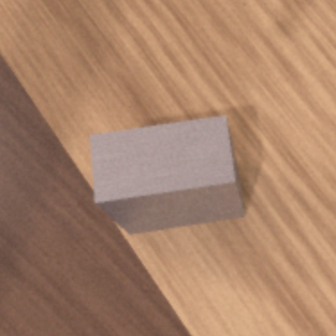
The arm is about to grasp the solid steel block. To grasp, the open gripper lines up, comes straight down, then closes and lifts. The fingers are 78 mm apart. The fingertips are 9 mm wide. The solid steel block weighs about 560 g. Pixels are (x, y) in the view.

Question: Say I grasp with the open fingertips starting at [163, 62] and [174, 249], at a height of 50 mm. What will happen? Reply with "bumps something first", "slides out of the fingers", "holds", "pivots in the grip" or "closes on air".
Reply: closes on air
